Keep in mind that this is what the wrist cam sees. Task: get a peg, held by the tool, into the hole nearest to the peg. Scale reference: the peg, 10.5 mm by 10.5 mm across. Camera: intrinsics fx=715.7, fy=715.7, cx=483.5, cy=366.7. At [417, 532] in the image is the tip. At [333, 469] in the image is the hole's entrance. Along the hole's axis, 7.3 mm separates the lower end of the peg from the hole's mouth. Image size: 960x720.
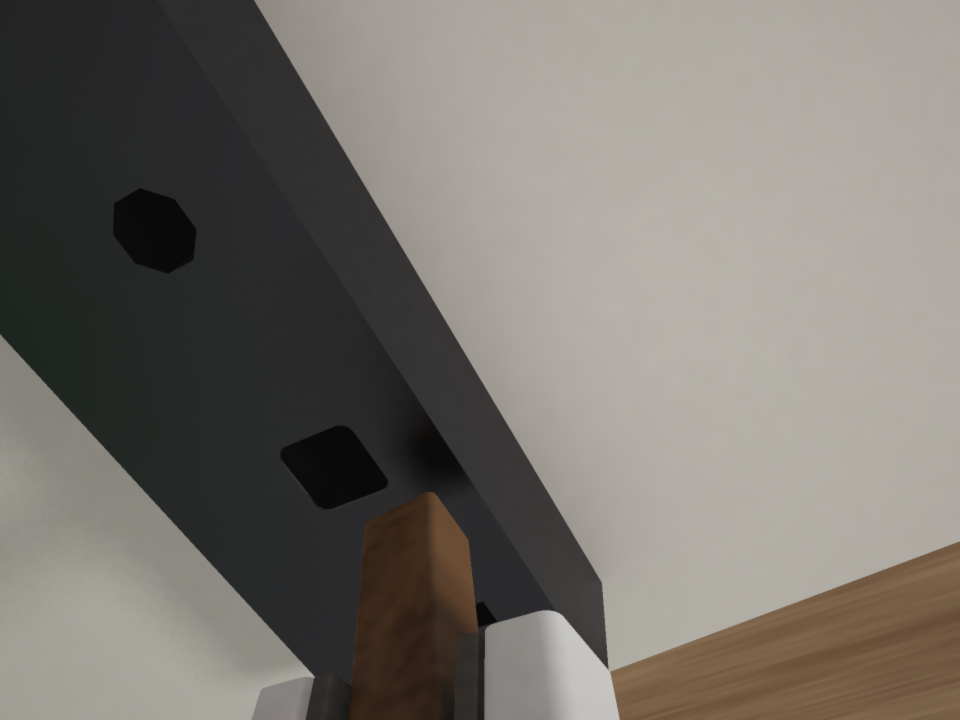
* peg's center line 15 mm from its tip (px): [418, 618]
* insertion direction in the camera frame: [0.08, -0.50, 0.86]
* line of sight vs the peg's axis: 40°
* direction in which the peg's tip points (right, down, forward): [-0.09, -0.45, 0.89]
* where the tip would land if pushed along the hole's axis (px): [425, 496]
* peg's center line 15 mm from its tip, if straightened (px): [395, 623]
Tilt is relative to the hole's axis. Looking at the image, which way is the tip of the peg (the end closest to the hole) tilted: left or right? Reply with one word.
left
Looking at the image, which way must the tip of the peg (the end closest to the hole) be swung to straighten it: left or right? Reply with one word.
right
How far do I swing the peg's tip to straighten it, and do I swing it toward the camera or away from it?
6°, toward the camera
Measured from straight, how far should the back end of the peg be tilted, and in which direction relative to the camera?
6°, away from the camera
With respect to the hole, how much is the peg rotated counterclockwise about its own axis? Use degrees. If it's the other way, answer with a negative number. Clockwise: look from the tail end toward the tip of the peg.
0
